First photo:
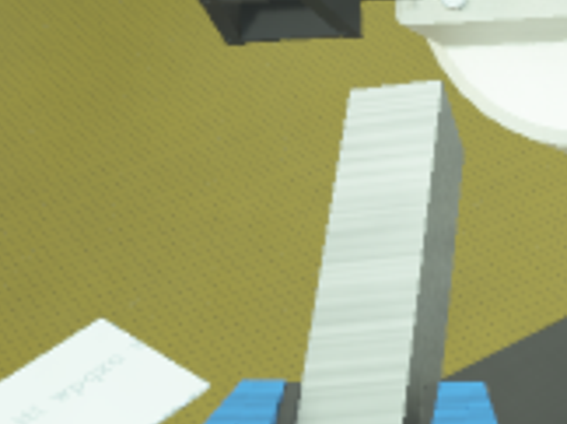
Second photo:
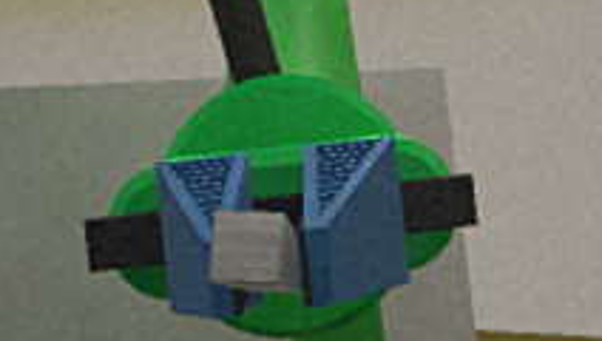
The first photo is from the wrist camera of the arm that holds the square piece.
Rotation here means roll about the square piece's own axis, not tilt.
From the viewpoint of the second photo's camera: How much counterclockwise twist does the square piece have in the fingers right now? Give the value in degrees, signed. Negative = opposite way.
-9.2
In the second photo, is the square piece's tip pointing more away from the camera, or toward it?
toward
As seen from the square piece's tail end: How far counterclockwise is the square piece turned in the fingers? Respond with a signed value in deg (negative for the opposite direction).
9.2
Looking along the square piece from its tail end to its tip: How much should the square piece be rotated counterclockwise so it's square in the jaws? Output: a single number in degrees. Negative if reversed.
-9.2
